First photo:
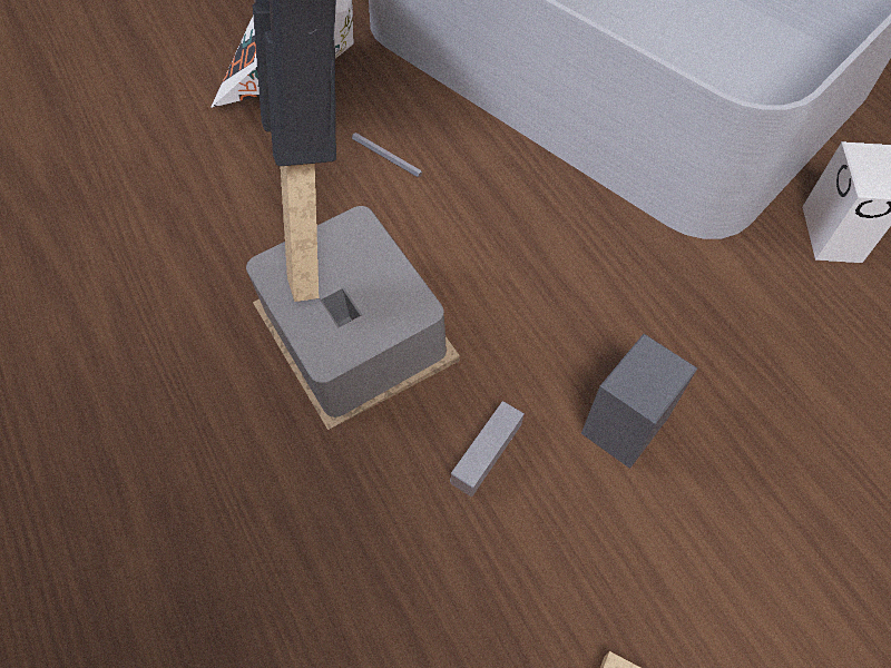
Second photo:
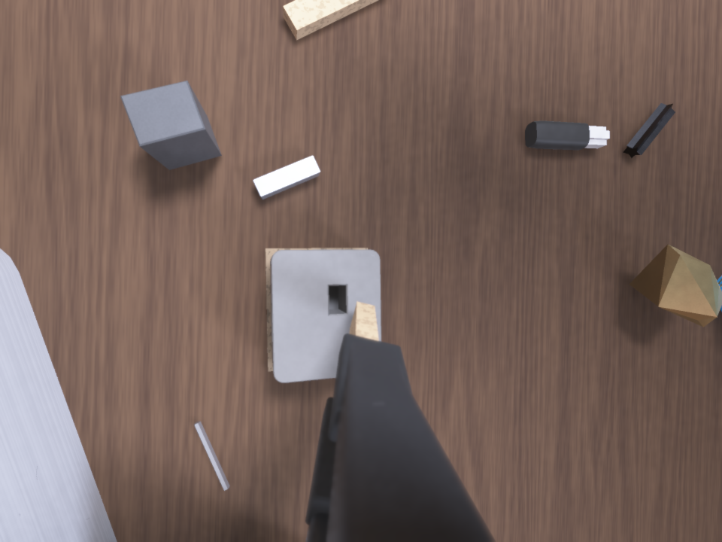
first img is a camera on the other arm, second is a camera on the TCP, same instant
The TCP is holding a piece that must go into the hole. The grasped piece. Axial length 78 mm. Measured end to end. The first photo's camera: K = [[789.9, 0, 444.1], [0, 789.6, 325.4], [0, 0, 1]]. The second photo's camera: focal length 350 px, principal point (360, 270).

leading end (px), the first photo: (302, 288)
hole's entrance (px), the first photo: (340, 306)
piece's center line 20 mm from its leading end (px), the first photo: (300, 240)
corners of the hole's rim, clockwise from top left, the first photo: (320, 298), (341, 287), (360, 314), (338, 326)
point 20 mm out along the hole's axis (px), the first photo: (331, 274)
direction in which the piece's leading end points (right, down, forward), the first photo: [-0.08, 0.76, 0.64]
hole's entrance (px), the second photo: (338, 299)
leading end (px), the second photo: (362, 317)
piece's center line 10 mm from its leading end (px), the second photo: (362, 325)
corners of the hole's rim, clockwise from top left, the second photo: (328, 285), (346, 285), (346, 313), (329, 314)
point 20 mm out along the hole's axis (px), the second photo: (347, 304)
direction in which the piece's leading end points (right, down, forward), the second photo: [0.00, -0.23, 0.97]
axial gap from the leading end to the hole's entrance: 10.1 mm
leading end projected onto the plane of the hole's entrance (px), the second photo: (356, 314)
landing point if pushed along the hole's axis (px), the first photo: (308, 303)
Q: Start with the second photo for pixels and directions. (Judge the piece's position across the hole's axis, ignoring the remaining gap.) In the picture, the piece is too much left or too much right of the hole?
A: Too much right
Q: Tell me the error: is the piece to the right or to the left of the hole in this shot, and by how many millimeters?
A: To the right, 9.3 millimeters
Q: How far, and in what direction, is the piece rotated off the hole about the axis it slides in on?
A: 13.5 degrees clockwise
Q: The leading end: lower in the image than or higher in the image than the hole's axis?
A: lower
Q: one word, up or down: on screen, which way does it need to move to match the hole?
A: up
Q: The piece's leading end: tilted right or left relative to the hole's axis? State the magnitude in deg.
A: right, 15.2°
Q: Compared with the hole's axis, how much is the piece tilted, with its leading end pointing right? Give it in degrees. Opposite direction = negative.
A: 15.2
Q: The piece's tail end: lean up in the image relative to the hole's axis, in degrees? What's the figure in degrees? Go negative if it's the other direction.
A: -12.6
